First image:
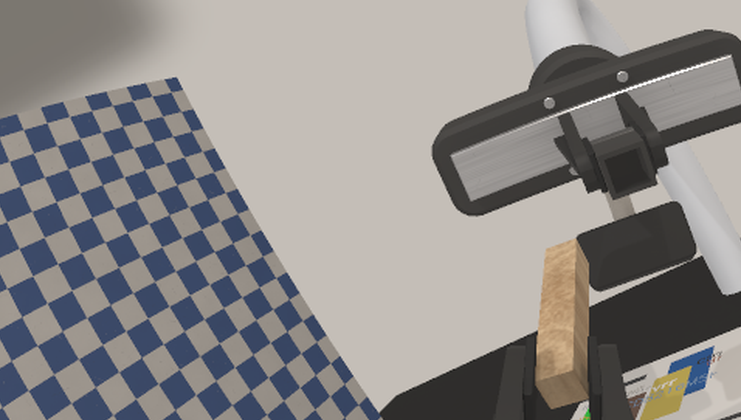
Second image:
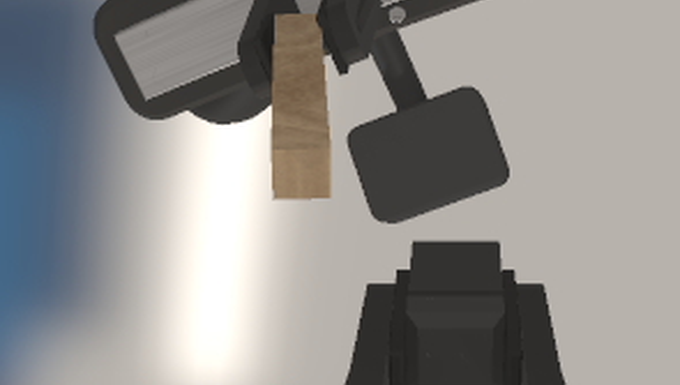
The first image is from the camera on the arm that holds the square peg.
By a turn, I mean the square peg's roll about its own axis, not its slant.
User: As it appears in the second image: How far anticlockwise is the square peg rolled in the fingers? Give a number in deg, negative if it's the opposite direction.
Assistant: -23

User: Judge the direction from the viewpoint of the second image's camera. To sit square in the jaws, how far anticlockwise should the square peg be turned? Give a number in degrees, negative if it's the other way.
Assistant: 23
